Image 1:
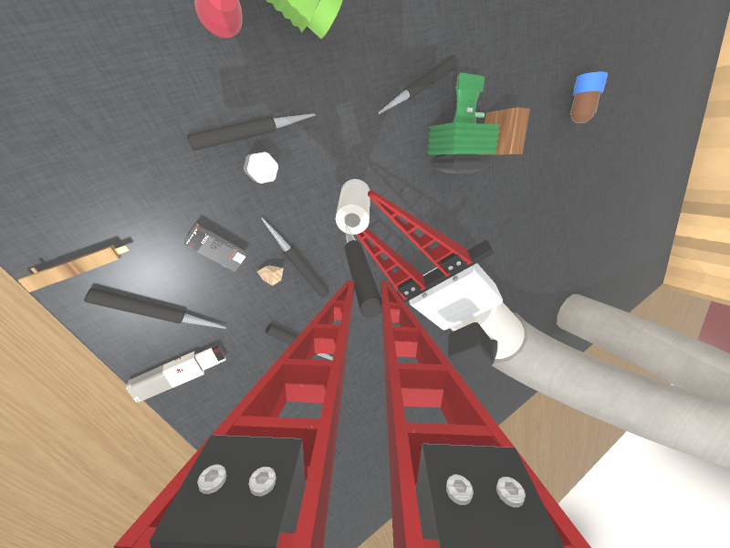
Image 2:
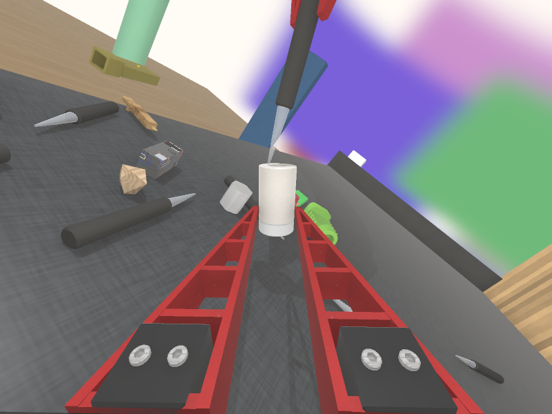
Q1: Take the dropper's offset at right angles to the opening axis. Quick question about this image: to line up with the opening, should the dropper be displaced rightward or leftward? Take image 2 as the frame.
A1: It should be displaced rightward.

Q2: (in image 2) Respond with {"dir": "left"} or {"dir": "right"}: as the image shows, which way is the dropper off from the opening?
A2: {"dir": "left"}

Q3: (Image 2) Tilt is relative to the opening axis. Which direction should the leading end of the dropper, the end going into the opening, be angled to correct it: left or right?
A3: right

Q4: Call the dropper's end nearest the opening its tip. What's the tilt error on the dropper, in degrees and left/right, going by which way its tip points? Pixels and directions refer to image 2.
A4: 14° left

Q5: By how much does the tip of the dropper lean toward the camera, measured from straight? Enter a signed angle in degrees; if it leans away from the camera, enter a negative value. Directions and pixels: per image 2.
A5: -2°

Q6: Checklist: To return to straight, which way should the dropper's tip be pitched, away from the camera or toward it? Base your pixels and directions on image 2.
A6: The tip should be pitched 2° toward the camera.
